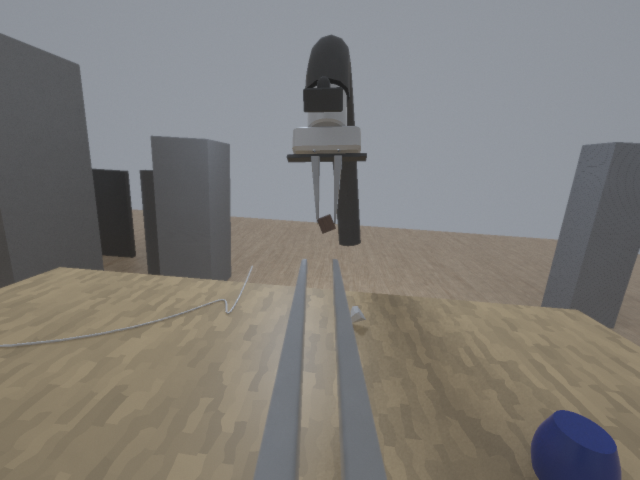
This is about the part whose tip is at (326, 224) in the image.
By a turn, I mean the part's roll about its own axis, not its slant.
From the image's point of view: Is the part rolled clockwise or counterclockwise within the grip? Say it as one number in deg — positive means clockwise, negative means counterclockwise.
-21
